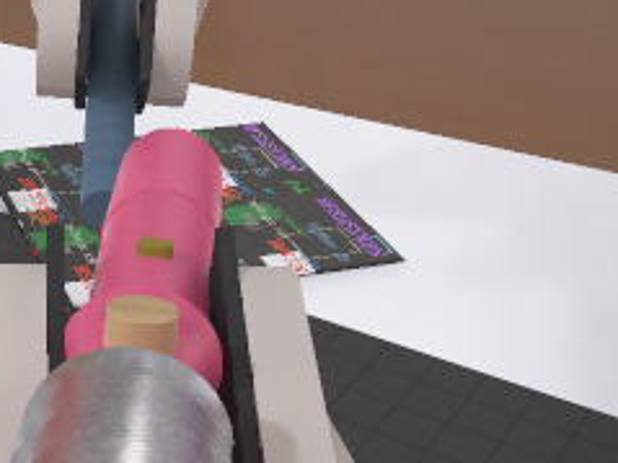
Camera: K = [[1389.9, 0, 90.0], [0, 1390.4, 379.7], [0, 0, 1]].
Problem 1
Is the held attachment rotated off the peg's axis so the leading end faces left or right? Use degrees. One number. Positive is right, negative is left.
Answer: 3.6

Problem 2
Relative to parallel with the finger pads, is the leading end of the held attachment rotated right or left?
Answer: right

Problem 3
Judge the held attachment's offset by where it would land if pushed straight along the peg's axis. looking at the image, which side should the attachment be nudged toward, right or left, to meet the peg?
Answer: left

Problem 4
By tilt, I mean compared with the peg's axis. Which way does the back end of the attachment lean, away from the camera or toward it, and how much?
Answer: Toward the camera, 27.0 degrees.

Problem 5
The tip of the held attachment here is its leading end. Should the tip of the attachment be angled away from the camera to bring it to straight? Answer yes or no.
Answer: no

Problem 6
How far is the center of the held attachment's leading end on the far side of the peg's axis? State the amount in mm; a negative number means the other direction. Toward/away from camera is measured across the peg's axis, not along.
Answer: -10

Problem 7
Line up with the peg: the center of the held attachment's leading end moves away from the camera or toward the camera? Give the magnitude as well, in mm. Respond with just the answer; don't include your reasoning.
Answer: away, 10 mm
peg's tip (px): [106, 210]
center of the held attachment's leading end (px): [170, 177]
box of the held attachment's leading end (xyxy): [119, 126, 222, 226]
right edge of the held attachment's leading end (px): [222, 179]
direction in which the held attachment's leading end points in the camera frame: [0.10, -0.41, 0.91]
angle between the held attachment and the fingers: 27.8°
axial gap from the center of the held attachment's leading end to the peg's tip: 5 mm
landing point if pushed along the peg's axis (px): [170, 145]
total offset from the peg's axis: 12 mm
